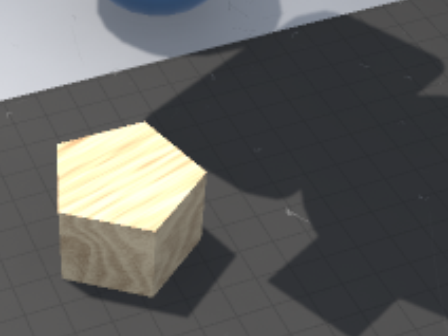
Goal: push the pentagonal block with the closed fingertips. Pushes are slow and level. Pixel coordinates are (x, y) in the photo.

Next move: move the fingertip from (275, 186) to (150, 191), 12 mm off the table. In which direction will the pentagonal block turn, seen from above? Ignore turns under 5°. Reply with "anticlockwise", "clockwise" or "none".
anticlockwise
